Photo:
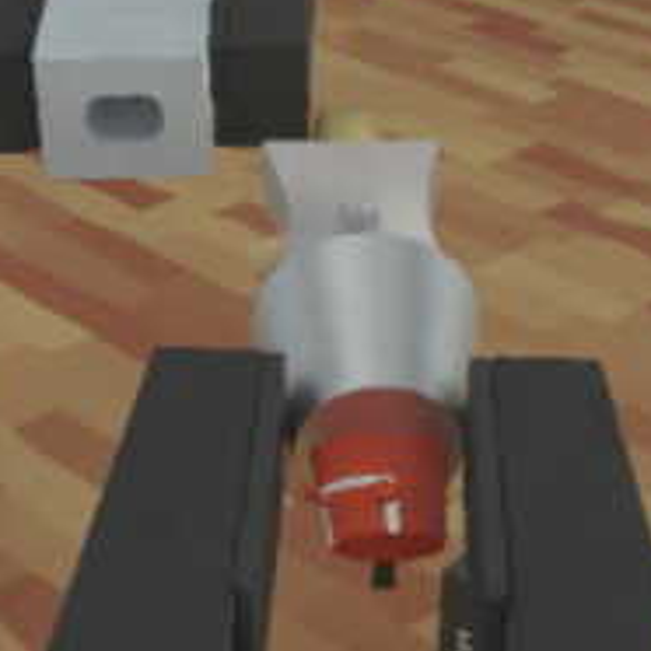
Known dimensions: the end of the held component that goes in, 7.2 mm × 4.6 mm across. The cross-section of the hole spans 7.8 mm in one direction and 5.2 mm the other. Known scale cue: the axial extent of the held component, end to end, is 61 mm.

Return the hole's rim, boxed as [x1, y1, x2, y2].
[84, 95, 163, 141]
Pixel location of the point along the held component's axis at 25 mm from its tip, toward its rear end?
[359, 261]
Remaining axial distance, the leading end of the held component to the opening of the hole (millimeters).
0.9 mm
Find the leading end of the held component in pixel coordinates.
[345, 126]
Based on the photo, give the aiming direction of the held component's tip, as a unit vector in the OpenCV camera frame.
[-0.07, -0.48, 0.87]
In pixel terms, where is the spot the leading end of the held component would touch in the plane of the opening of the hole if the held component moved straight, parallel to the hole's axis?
[345, 122]
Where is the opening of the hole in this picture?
[124, 118]
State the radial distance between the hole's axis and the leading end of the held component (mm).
22.0
